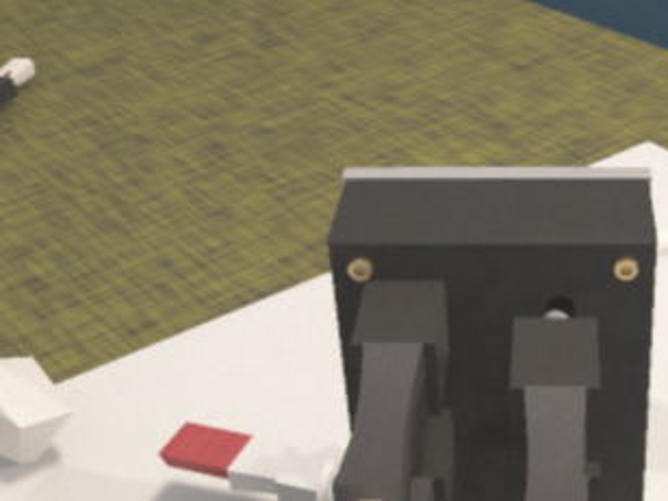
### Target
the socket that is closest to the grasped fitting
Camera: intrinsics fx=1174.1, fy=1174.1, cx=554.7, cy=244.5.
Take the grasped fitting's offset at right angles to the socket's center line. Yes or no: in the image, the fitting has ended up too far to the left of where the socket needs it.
Yes

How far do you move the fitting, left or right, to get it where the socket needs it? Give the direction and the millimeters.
1.0 mm right

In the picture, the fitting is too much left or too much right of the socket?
Too much left
